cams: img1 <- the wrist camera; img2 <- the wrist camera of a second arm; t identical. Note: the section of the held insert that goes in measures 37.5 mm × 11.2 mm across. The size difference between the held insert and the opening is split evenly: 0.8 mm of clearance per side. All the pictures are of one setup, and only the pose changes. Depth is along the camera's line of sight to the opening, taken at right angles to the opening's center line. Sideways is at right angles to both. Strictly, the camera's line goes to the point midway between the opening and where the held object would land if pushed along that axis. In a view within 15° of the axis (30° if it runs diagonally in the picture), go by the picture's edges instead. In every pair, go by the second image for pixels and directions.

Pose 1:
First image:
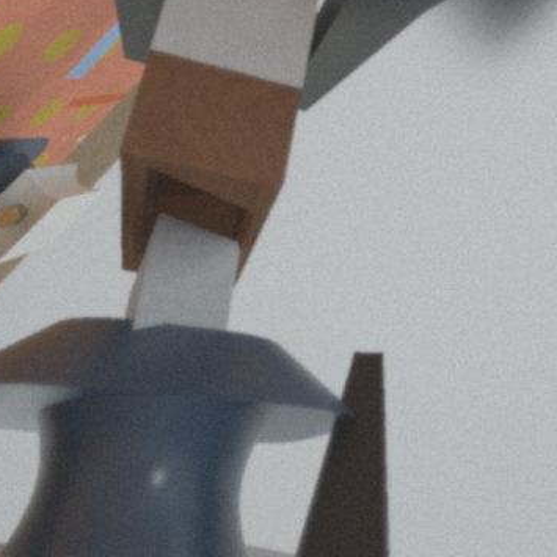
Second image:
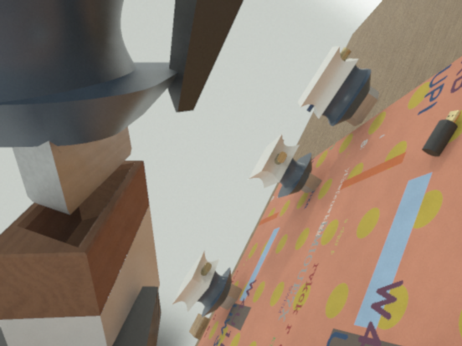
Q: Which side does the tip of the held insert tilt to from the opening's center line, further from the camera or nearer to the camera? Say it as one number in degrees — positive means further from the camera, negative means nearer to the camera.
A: -2
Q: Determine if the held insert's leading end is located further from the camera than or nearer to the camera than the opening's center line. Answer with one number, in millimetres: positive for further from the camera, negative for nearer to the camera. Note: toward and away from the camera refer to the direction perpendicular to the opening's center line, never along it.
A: 3
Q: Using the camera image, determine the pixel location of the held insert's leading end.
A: (82, 179)
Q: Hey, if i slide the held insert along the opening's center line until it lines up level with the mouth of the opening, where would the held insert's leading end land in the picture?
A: (85, 189)
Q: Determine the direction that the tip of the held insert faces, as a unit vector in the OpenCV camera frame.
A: [0.02, 0.91, 0.42]

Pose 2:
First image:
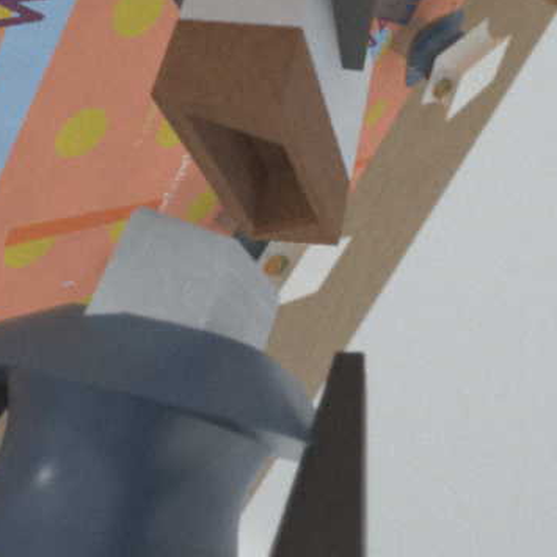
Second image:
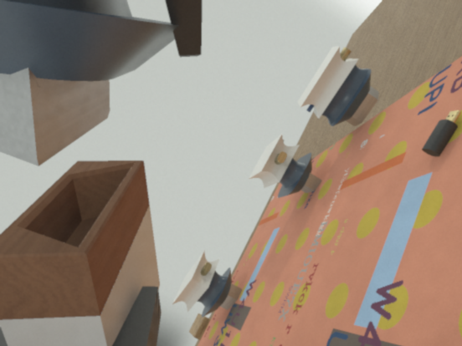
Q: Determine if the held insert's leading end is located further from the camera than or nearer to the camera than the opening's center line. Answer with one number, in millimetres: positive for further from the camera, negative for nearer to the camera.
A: -5
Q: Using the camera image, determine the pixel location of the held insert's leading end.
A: (51, 133)
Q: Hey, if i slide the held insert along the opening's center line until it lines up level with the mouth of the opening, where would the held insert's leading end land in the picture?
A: (69, 208)
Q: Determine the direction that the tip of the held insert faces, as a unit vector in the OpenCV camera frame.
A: [-0.14, 0.91, 0.39]

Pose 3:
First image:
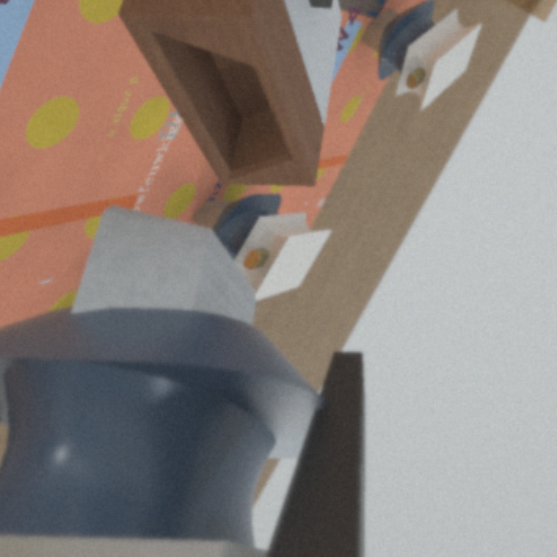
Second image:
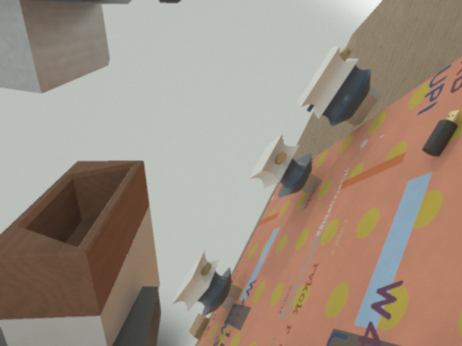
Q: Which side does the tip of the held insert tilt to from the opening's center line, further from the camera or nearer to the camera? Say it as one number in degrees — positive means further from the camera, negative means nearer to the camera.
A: 0
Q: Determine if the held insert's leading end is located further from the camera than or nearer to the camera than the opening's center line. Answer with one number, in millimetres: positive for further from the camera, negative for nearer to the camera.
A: 0
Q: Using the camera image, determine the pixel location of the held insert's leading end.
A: (54, 76)
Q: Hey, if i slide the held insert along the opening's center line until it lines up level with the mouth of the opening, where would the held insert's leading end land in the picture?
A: (80, 196)
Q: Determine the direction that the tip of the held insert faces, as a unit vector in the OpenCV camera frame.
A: [-0.02, 0.90, 0.44]

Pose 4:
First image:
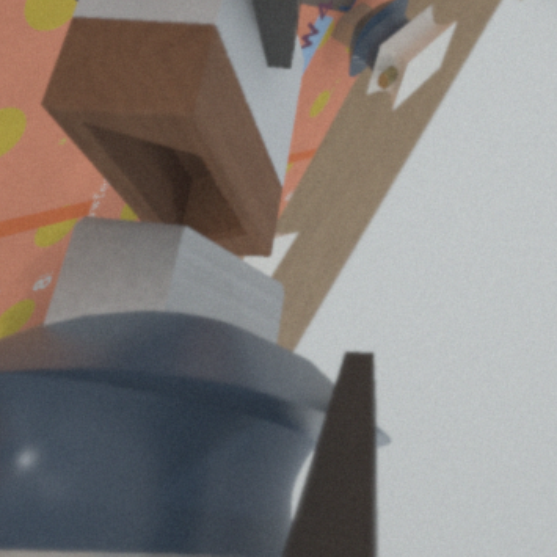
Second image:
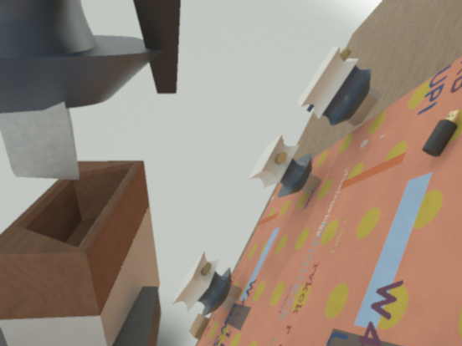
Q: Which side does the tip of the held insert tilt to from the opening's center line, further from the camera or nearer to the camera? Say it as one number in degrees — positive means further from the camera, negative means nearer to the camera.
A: 0
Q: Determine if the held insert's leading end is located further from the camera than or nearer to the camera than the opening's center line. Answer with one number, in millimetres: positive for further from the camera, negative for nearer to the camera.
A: 4
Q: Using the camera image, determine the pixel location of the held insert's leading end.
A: (48, 154)
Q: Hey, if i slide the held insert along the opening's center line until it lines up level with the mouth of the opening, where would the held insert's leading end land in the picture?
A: (57, 192)
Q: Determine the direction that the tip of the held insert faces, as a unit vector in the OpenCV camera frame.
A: [-0.02, 0.90, 0.43]

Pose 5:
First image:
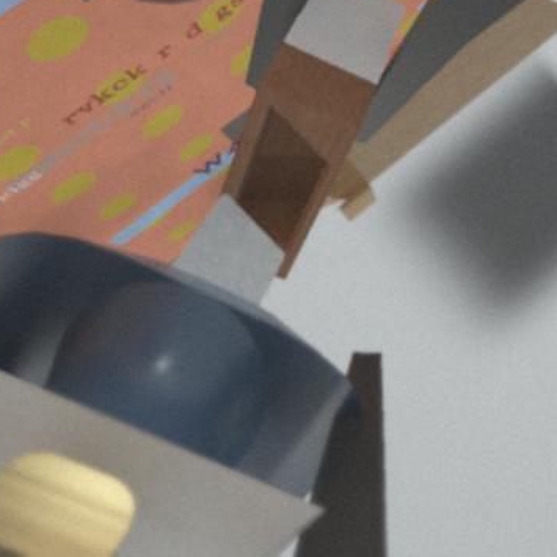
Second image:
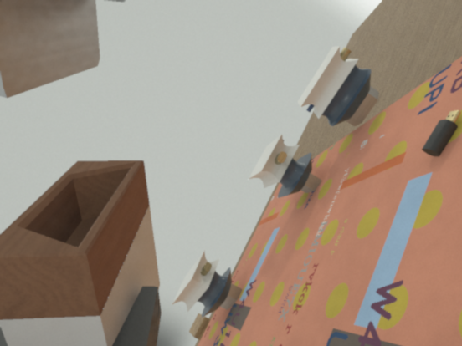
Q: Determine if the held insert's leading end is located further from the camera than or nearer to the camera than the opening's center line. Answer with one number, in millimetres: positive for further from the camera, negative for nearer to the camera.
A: -9
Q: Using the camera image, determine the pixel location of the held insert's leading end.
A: (31, 75)
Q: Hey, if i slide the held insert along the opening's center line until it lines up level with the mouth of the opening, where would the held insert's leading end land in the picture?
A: (64, 215)
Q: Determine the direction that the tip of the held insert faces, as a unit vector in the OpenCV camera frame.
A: [-0.10, 0.90, 0.43]

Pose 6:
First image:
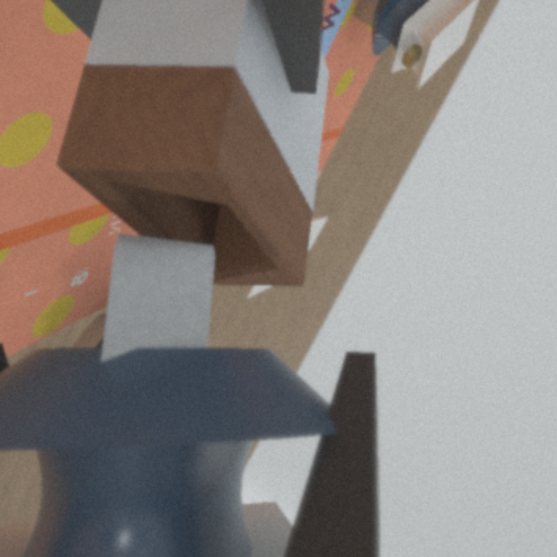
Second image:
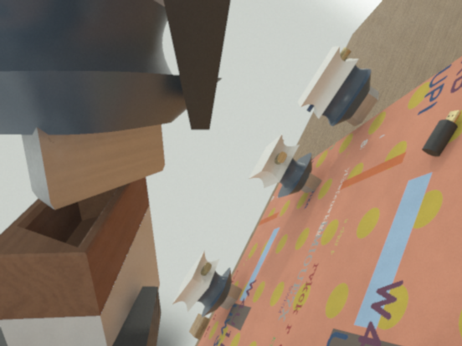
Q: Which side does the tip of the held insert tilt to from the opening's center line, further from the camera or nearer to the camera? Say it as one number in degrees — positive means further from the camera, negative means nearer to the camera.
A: -10
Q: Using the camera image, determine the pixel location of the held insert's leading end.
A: (99, 185)
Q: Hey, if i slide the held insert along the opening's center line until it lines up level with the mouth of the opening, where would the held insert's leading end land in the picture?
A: (101, 195)
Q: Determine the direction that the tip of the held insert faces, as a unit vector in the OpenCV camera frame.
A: [0.02, 0.96, 0.27]
